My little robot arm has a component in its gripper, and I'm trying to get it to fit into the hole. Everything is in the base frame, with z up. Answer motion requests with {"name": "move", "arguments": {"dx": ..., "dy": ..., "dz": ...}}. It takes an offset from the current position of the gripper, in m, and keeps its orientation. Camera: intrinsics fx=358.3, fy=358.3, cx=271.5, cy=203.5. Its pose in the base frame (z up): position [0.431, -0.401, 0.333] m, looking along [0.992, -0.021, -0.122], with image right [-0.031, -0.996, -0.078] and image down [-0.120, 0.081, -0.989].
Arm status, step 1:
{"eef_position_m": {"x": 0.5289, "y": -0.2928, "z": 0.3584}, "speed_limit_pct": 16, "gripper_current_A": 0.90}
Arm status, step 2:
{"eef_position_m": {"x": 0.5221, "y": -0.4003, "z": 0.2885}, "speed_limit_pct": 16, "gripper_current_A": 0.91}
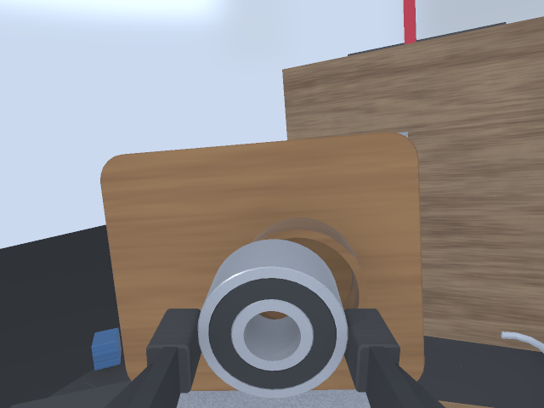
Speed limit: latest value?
16%
